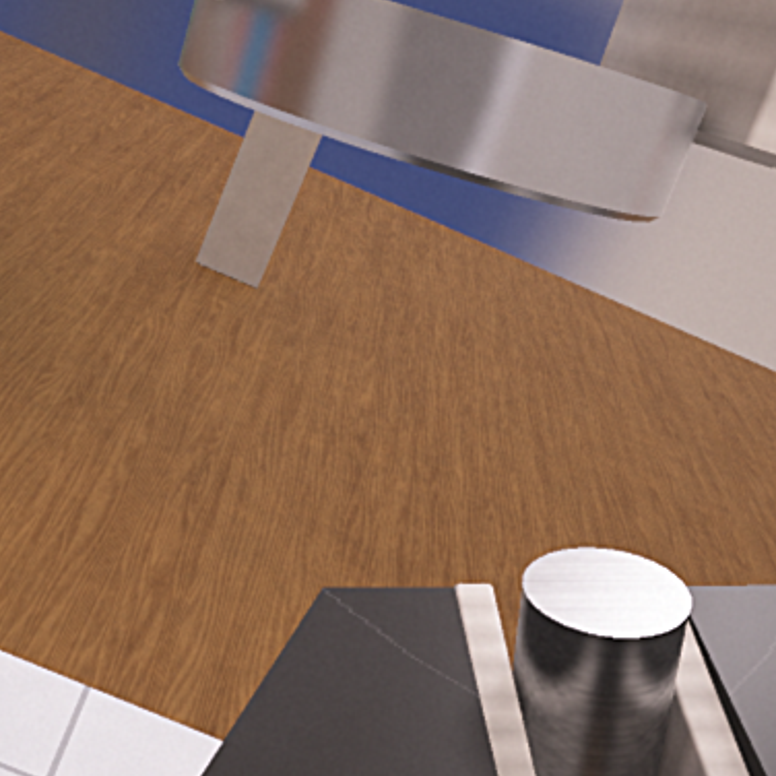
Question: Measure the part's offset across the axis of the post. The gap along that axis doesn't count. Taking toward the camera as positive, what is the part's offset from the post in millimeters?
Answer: 6 mm
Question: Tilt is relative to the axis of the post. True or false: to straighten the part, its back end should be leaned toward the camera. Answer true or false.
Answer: true
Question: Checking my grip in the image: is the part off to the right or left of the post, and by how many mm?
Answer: Left, 10 mm
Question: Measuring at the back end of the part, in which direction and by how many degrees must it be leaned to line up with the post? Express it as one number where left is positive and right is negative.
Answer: +14°
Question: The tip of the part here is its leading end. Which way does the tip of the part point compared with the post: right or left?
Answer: Left
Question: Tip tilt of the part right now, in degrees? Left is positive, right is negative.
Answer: +14°
